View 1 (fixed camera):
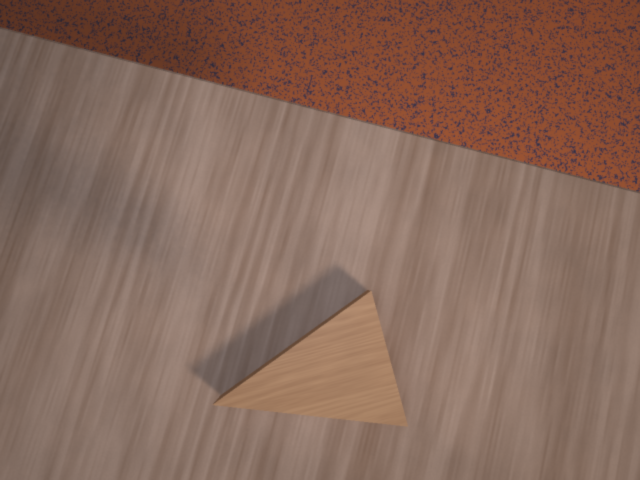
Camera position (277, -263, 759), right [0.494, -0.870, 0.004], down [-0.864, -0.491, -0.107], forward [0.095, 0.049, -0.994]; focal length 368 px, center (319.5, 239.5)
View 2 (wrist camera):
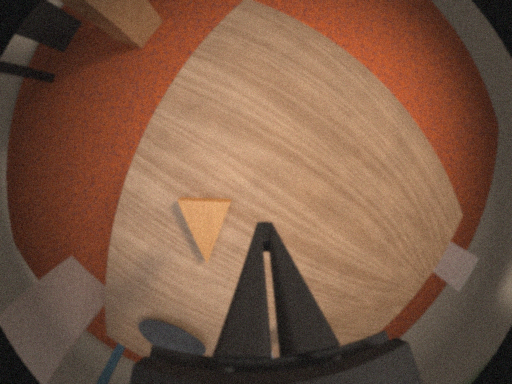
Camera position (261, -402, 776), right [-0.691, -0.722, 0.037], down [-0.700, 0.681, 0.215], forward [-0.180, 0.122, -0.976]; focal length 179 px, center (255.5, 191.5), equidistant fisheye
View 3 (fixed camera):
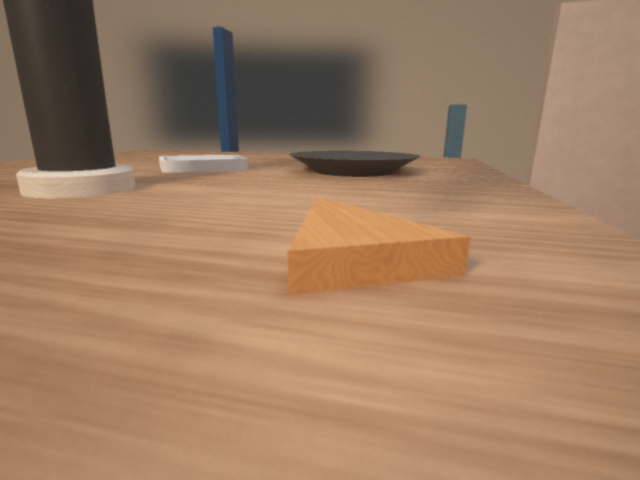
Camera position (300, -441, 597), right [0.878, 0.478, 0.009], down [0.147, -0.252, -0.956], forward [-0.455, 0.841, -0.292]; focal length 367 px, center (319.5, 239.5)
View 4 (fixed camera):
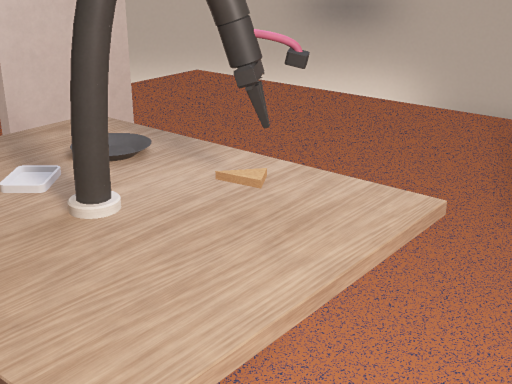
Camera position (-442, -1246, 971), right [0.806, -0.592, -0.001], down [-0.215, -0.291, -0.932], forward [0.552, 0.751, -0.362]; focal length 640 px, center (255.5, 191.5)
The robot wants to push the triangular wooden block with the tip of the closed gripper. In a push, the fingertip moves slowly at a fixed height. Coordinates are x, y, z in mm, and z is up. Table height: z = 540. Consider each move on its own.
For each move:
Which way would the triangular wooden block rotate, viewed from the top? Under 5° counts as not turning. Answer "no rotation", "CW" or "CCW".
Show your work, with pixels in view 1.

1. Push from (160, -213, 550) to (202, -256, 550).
Center of mass: (330, 369)
Path: (129, 421) to (237, 393)
Looking along the push, its line passes 1 mm left of the center of mass.
That leaves almost no lever to turn it.
Answer: no rotation

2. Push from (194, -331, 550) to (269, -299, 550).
Center of mass: (330, 369)
Path: (351, 478) to (366, 322)
Looking along the push, its line passes 17 mm right of the center of mass.
Pushing on the right turns it counterclockwise.
Answer: CCW

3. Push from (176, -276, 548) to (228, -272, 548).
Center of mass: (330, 369)
Path: (246, 454) to (287, 364)
Looking along the push, its line passes 23 mm left of the center of mass.
Pushing on the left turns it clockwise.
Answer: CW

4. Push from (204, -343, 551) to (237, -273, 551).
Center of mass: (330, 369)
Path: (381, 474) to (297, 352)
Looking along the push, its line passes 9 mm left of the center of mass.
Pushing on the left turns it clockwise.
Answer: CW

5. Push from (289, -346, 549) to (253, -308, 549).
Center of mass: (330, 369)
Path: (457, 333) to (366, 357)
Looking along the push, its line passes 1 mm right of the center of mass.
That leaves almost no lever to turn it.
Answer: no rotation

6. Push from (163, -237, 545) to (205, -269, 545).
Center of mass: (330, 369)
Path: (174, 436) to (263, 397)
The line of the push goes through the center of mass.
The fingertip meets that side 61° from head-on, so it slides along it, and the force ends up left of the center of mass.
That turns it clockwise.
Answer: CW

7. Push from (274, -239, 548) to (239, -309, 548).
Center of mass: (330, 369)
Path: (278, 262) to (356, 380)
Looking along the push, its line passes 8 mm left of the center of mass.
Pushing on the left turns it clockwise.
Answer: CW

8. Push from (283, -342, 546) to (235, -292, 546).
Center of mass: (330, 369)
Path: (444, 338) to (325, 370)
The line of the push goes through the center of mass.
That leaves almost no lever to turn it.
Answer: no rotation
